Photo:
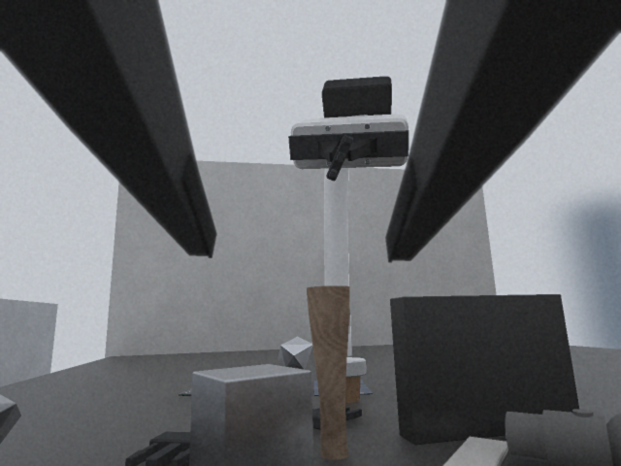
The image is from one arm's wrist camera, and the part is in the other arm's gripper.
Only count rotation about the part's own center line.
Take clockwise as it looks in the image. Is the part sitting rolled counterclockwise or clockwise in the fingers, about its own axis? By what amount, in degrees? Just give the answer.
clockwise, 25°
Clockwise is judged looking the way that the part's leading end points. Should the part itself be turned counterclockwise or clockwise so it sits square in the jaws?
clockwise
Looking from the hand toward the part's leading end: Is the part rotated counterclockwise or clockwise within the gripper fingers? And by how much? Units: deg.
counterclockwise, 25°
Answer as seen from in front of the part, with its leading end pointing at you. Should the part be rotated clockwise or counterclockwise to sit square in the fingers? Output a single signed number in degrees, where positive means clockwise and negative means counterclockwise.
-25
